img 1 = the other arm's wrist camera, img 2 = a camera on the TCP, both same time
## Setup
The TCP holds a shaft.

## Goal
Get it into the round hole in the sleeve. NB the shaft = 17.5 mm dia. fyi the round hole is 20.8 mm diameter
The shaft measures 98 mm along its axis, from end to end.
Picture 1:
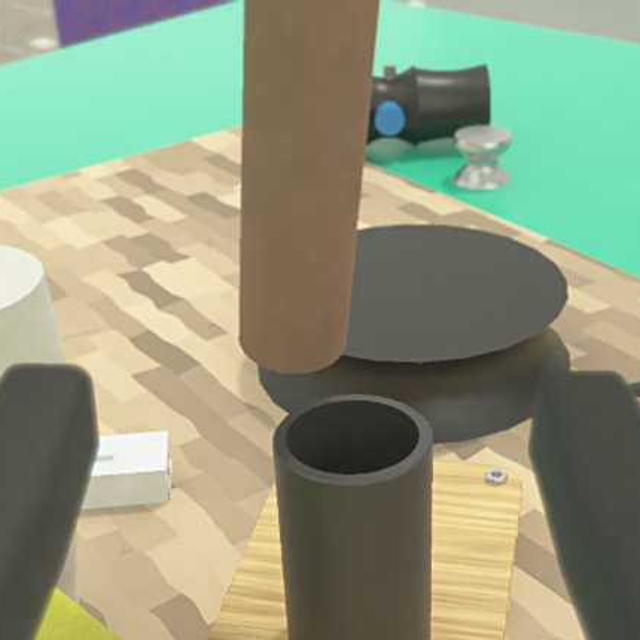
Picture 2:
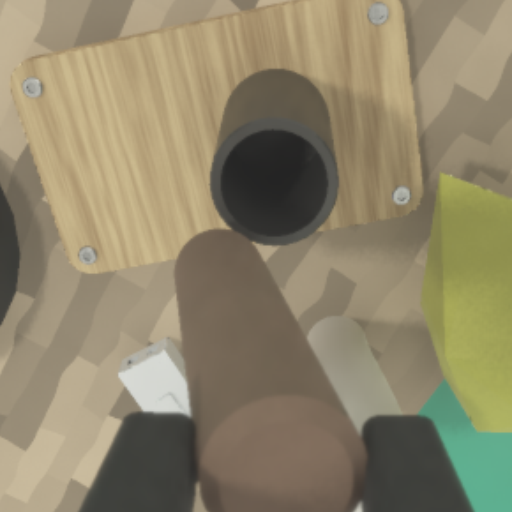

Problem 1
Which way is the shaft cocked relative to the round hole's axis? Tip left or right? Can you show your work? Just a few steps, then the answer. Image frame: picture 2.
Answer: Tip at (218, 272)
50 mm back along its center line: (242, 345)
If it were straight, that would be at (199, 401)
The difference has a component of 37.8 px right
At about 6.74 px/mm, that's 37.8 / 6.74 = 5.6 mm
Its back end leans asin(5.6 / 50) = 6° that way, so its tip points left
Final answer: Left
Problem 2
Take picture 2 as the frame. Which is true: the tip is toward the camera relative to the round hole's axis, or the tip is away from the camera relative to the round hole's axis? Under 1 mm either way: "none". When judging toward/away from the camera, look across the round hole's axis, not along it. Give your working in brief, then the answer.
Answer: Picture 2: tip at (218, 272), round hole at (274, 184)
Picture 1: tip at (291, 346), round hole at (352, 435)
Let g be the gap along the axis, d the offset away from picture 2's camera, and s the offset to the right in picture 2
s ≈ -9.0 mm
In picture 2 it looks 16.8 mm out along the axis: 0.3 g + 0.95 d + 0.08 s = 16.8
In picture 1 it looks 14.8 mm out along the axis: 0.83 g + 0.28 d - 0.48 s = 14.8
Solving: g = 7.2 mm, d = 16.2 mm
Final answer: Away
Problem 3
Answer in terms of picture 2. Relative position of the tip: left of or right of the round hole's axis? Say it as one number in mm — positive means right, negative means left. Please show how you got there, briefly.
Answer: Tip at (218, 272), round hole at (274, 184)
Gap along the axis ≈ 7.2 mm
Pushed straight in, it lands at (221, 258)
Its miss has a component of 45.5 px left
Scale that way ≈ 5.08 px/mm
Offset = 45.5 / 5.08 = 9.0 mm
Final answer: -9.0
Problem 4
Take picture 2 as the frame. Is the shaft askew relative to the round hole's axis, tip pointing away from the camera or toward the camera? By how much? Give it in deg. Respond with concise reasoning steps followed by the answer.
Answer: Tip at (218, 272)
50 mm back along its center line: (242, 345)
If it were straight, that would be at (199, 401)
The difference has a component of 55.7 px toward the camera
At about 5.91 px/mm, that's 55.7 / 5.91 = 9.4 mm
Its back end leans asin(9.4 / 50) = 11° that way, so its tip points away from the camera
Final answer: Away, 11°
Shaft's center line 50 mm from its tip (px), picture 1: (308, 60)
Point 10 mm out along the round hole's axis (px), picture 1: (350, 380)
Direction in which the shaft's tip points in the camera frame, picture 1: [-0.06, 0.72, 0.70]
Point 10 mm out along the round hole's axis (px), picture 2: (273, 201)
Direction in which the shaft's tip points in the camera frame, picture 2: [-0.13, -0.40, 0.91]
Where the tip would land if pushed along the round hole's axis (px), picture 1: (294, 384)
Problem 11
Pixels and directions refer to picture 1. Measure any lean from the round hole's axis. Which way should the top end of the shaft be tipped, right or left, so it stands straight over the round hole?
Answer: It should be tipped left.
